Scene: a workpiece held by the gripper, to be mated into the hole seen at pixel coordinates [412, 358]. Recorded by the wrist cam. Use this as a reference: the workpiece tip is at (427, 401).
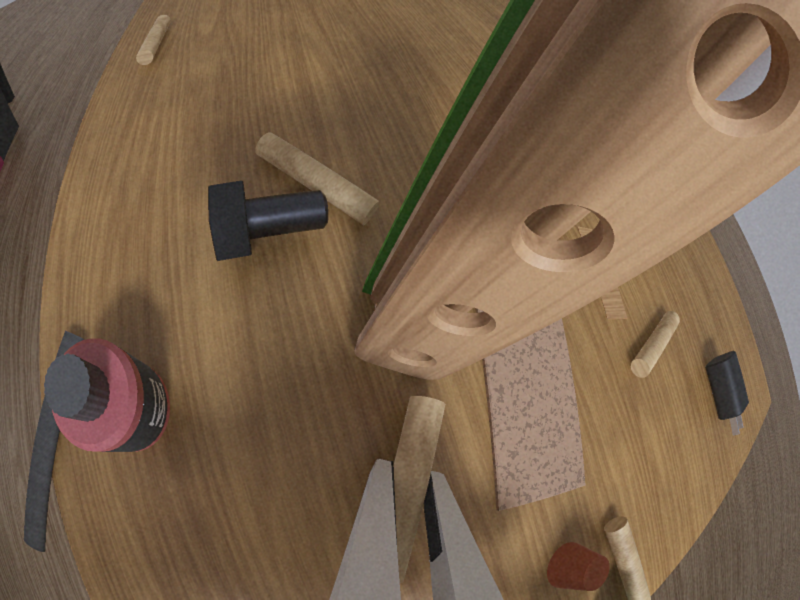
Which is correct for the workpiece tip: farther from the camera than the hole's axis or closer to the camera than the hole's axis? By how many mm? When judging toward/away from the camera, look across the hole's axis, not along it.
14.8 mm farther
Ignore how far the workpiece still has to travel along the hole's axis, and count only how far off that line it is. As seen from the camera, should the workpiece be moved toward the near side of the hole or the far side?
near
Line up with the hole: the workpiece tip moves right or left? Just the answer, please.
Left
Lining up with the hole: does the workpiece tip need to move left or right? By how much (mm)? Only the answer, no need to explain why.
8.4 mm left
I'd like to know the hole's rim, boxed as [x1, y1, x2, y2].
[392, 350, 432, 365]
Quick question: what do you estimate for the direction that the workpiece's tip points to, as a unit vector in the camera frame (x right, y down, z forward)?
[0.23, -0.87, 0.44]
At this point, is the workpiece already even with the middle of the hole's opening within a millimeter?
No
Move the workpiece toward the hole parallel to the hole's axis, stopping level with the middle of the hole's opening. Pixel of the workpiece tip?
(433, 375)
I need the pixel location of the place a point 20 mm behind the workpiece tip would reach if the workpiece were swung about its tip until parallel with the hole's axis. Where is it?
(415, 455)
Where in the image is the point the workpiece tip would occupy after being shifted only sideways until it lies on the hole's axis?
(405, 386)
